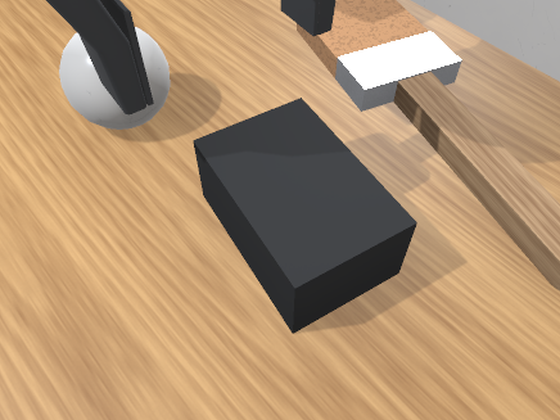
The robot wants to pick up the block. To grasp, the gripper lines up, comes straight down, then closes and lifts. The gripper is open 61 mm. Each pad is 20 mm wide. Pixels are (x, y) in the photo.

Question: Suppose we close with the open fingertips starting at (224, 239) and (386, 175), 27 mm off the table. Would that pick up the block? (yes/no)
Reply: yes
